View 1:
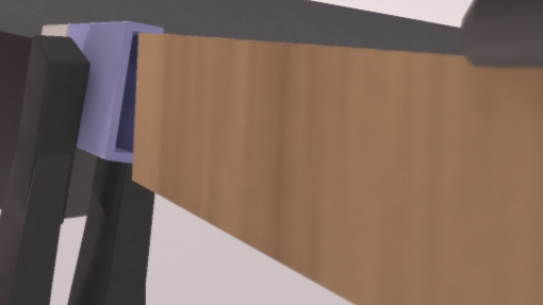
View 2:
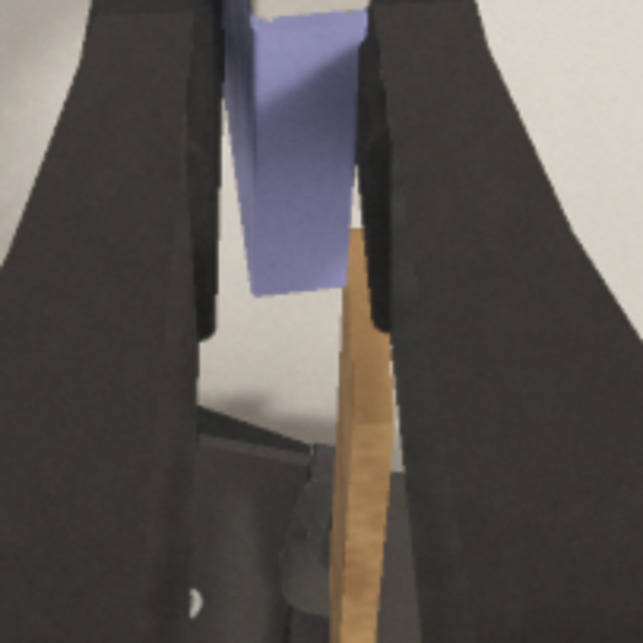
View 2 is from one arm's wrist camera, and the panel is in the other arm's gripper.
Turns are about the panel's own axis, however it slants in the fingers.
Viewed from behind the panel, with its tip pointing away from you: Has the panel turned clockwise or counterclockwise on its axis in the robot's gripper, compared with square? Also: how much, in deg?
9° clockwise
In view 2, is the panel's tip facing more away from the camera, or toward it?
toward
